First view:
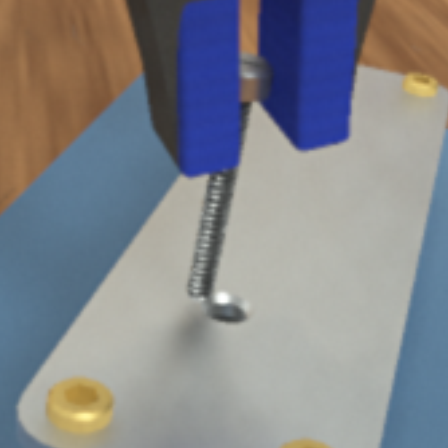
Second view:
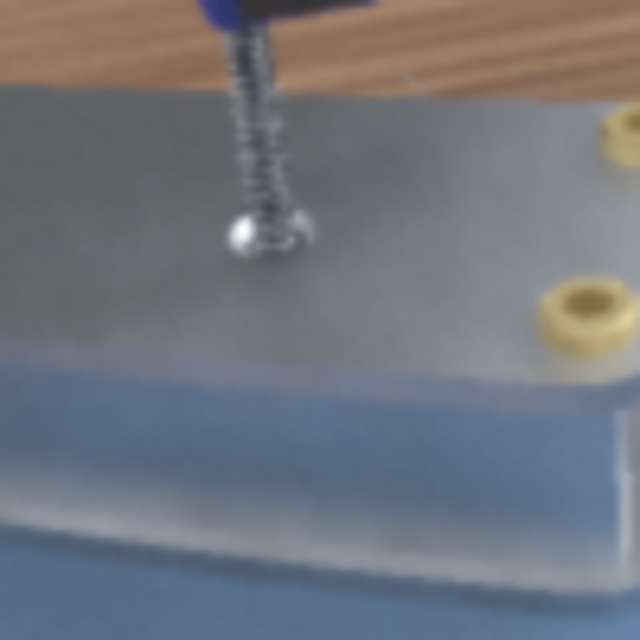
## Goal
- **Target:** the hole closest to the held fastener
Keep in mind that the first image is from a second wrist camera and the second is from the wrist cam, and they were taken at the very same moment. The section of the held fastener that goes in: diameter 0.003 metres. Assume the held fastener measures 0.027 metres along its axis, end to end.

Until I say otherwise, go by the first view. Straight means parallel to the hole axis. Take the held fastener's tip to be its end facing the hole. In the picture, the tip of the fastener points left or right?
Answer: left
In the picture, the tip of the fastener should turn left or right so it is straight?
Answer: right
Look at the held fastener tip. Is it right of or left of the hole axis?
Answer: left
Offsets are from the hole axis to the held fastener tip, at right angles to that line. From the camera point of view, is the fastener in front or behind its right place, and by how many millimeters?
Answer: In front, 1 mm
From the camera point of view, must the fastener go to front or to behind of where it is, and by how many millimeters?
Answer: To behind, 1 mm
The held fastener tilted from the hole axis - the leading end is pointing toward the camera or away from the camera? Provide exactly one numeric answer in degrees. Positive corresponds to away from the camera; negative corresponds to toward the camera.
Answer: 1.9
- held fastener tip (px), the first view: (199, 295)
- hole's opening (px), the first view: (227, 308)
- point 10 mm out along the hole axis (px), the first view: (241, 225)
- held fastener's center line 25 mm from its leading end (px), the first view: (242, 77)
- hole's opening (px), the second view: (273, 233)
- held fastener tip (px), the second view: (273, 240)
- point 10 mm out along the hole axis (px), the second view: (250, 101)
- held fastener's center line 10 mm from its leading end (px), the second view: (255, 101)
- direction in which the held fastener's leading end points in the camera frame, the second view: [0.11, 0.91, 0.40]
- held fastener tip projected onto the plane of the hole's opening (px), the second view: (277, 259)
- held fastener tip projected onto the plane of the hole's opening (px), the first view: (197, 307)
